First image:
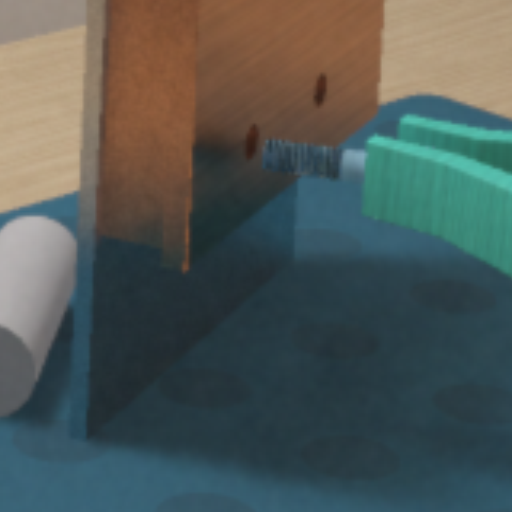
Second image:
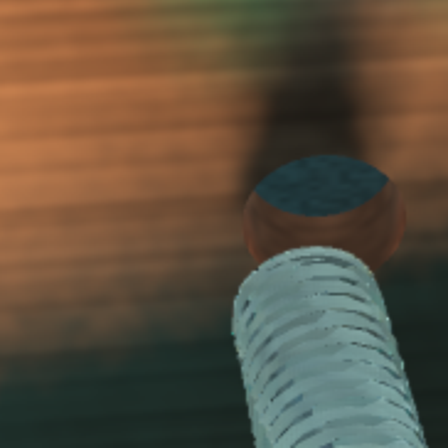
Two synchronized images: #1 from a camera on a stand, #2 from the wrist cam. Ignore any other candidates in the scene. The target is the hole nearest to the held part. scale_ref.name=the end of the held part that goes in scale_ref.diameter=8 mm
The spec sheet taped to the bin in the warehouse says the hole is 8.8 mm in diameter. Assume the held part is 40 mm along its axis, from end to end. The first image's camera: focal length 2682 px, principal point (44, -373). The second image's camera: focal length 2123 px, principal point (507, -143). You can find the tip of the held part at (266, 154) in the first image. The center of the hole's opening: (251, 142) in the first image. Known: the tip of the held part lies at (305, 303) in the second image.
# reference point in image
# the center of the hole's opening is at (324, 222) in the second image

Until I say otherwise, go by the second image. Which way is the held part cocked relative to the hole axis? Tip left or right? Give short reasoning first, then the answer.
Tip at (305, 303)
10 mm back along its center line: (338, 435)
If it were straight, that would be at (312, 439)
The difference has a component of 25.9 px right
At about 20.82 px/mm, that's 25.9 / 20.82 = 1.2 mm
Its rear end leans asin(1.2 / 10) = 7° that way, so its tip points left
So: Left

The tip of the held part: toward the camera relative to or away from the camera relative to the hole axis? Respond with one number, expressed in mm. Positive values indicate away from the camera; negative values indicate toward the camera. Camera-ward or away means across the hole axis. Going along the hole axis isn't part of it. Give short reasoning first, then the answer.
The second image: tip at (305, 303), hole at (324, 222)
The first image: tip at (266, 154), hole at (251, 142)
Let g be the gap along the axis, d the offset away from the second image's camera, and s the offset to the right in the second image
s ≈ -1.3 mm
In the second image it looks 4.1 mm out along the axis: 0.62 g + 0.79 d + 0.01 s = 4.1
In the first image it looks 3.9 mm out along the axis: 0.94 g + 0.12 d + 0.32 s = 3.9
Solving: g = 4.4 mm, d = 1.8 mm
So: 1.8

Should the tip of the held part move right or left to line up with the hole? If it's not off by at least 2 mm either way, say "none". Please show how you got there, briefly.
Tip at (305, 303), hole at (324, 222)
Gap along the axis ≈ 4.4 mm
Pushed straight in, it lands at (302, 250)
Its miss has a component of 23.7 px left
Scale that way ≈ 18.61 px/mm
Offset = 23.7 / 18.61 = 1.3 mm
So: none
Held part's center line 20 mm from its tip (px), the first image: (347, 166)
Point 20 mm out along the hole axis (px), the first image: (329, 157)
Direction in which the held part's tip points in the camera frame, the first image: [-0.94, -0.08, 0.32]
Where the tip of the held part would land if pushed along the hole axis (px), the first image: (249, 150)

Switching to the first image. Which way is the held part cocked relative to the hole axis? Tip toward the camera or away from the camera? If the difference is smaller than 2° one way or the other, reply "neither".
Toward

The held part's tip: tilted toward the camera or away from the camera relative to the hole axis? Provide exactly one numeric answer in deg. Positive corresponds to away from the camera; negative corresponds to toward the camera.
-7

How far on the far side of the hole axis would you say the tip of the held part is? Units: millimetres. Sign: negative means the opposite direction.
-0.6

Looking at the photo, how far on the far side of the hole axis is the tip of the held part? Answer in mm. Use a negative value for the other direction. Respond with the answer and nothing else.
-0.6
